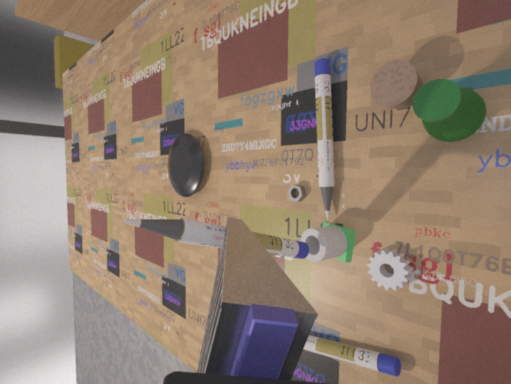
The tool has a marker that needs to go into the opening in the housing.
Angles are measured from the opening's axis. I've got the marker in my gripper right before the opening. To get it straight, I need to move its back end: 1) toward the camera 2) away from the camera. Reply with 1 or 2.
2
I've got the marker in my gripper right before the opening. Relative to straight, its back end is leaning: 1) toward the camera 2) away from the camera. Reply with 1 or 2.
1
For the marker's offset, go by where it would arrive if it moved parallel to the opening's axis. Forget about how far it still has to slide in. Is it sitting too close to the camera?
Yes
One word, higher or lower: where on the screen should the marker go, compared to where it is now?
higher
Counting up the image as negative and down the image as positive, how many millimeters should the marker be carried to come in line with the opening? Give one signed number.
-2.9 mm
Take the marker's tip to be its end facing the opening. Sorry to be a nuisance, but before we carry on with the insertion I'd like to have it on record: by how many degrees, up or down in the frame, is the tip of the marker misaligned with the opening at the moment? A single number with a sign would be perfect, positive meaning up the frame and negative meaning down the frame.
-12°
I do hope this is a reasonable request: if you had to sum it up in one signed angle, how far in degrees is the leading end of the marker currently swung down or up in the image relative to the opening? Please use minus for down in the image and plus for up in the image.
-12°
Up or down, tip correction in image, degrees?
Up 12°
